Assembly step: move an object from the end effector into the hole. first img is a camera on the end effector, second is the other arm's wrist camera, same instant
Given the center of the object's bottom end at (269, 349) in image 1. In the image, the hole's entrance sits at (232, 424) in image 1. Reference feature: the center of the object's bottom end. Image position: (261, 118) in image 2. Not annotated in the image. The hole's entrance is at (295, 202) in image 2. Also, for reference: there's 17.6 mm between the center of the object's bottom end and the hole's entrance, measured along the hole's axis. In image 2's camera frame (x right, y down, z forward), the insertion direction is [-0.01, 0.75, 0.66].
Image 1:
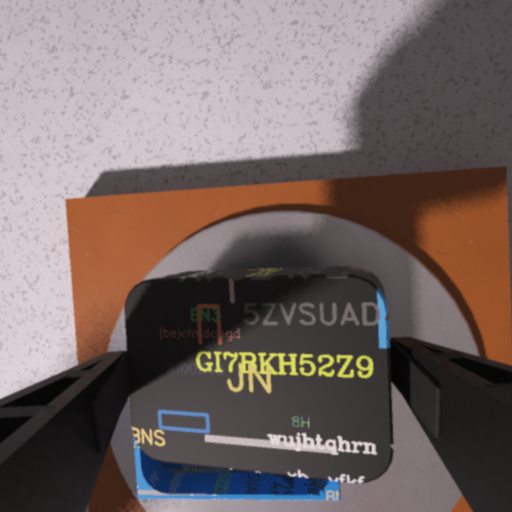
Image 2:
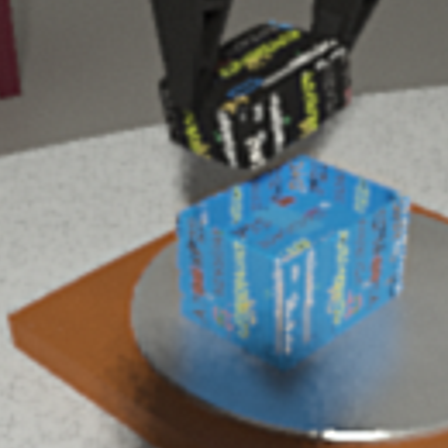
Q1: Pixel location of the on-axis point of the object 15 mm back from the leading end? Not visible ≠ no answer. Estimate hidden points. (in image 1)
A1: (254, 367)
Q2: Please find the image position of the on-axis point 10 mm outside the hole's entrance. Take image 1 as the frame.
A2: (227, 440)
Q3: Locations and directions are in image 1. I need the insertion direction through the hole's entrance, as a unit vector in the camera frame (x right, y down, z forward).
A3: [0.11, -0.05, 0.99]
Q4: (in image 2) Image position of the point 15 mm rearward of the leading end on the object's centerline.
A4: (255, 78)
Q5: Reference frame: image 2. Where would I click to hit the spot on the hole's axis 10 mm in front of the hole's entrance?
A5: (296, 173)
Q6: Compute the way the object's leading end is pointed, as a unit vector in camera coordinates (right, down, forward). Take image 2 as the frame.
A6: [0.12, 0.64, 0.75]
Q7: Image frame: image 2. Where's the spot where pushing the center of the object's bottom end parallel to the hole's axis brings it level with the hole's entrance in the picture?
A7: (261, 166)
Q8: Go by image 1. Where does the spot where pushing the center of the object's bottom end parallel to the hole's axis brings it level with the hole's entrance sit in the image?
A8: (271, 334)
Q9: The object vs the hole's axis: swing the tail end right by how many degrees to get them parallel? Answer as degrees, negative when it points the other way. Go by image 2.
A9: 7
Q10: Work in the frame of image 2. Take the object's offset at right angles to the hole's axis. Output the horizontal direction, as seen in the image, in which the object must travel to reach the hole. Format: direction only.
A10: right
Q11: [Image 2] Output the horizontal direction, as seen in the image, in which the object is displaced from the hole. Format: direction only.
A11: left
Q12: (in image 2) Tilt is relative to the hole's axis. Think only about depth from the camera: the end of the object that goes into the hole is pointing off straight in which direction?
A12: Away from the camera
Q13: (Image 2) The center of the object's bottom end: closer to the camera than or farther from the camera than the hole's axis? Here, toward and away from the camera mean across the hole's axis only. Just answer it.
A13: Farther
